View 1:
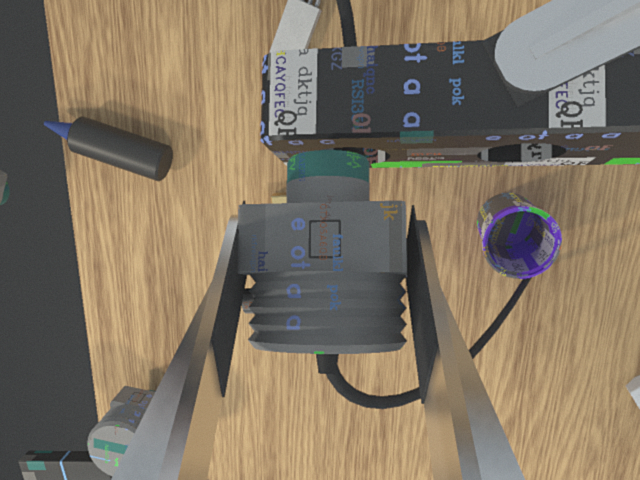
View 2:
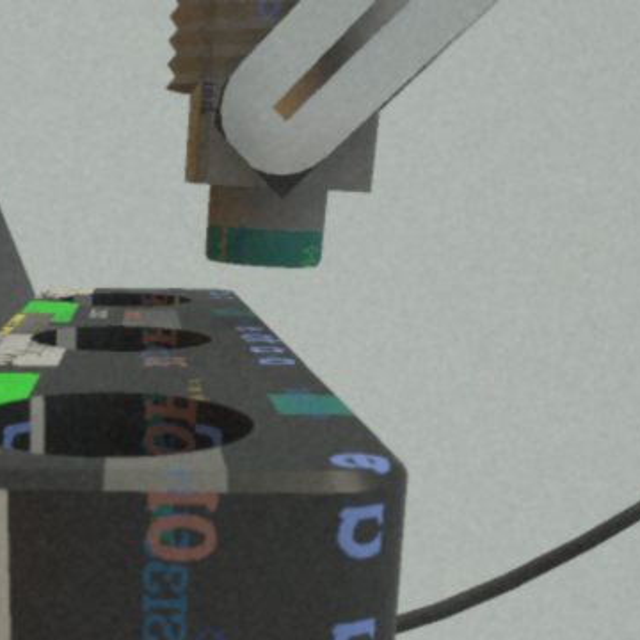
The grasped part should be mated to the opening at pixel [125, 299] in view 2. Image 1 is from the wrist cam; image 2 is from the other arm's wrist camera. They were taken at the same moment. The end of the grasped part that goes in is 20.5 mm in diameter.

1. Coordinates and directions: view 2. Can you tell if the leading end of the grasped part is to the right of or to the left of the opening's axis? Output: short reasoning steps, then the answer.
Tip at (262, 262), opening at (125, 299)
Gap along the axis ≈ 6.5 mm
Pushed straight in, it lands at (260, 298)
Its miss has a component of 134.8 px to the right
Scale that way ≈ 5.62 px/mm
Offset = 134.8 / 5.62 = 24.0 mm
So: Right

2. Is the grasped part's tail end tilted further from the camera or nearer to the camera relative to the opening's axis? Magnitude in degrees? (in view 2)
Nearer, 1°

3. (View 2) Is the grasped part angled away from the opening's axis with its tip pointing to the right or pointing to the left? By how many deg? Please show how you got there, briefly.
Tip at (262, 262)
30 mm back along its center line: (277, 84)
If it were straight, that would be at (269, 84)
The difference has a component of 7.8 px to the right
At about 5.91 px/mm, that's 7.8 / 5.91 = 1.3 mm
Its tail end leans asin(1.3 / 30) = 2° that way, so its tip points to the left
So: Left, 2°

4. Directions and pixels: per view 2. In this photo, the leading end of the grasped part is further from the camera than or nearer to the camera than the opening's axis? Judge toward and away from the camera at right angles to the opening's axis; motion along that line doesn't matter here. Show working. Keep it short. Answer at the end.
View 2: tip at (262, 262), opening at (125, 299)
View 1: tip at (328, 161), opening at (350, 156)
Let g be the gap along the axis, d the offset away from view 2's camera, and s the offset to the right in view 2
s ≈ 24.0 mm
In view 2 it looks 6.7 mm out along the axis: 0.99 g + 0.1 d - 0.01 s = 6.7
In view 1 it looks -5.5 mm across the axis (right is positive): -1.0 d - 0.06 s = -5.5
Solving: g = 6.6 mm, d = 4.1 mm
So: Further
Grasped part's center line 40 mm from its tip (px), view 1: (327, 323)
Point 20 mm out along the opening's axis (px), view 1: (349, 224)
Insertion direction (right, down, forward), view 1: [0.02, -1.00, 0.07]
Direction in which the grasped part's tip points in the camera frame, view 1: [0.01, -0.99, 0.12]
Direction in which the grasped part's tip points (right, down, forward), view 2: [-0.05, 0.97, 0.25]
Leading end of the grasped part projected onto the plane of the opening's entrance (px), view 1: (328, 135)

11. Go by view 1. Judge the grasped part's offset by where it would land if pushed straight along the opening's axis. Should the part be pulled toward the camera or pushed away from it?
pushed

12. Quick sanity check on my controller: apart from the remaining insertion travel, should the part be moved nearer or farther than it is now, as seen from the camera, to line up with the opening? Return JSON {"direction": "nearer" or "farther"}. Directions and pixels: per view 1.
{"direction": "farther"}

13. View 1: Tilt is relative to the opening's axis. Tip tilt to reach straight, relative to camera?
3° toward the camera.

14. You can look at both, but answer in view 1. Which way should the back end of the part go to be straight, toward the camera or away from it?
Away from the camera, by 3°.

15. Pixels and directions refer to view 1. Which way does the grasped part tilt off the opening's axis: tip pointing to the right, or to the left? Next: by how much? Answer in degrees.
Left, 1°

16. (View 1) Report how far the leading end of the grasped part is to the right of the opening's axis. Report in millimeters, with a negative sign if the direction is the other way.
-5.9

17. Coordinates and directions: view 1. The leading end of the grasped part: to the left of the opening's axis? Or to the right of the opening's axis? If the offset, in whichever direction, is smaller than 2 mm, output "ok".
Left
